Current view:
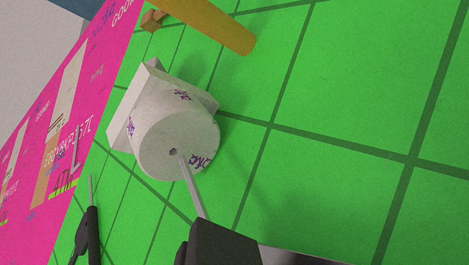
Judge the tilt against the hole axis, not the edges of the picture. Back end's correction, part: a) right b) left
a
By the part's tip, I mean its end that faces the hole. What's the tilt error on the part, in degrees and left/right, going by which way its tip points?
6° right
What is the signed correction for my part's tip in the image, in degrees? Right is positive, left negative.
-6°
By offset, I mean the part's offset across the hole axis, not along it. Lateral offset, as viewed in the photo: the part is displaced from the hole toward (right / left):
Right
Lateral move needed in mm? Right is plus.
-1.9 mm
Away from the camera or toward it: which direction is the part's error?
Away from the camera.
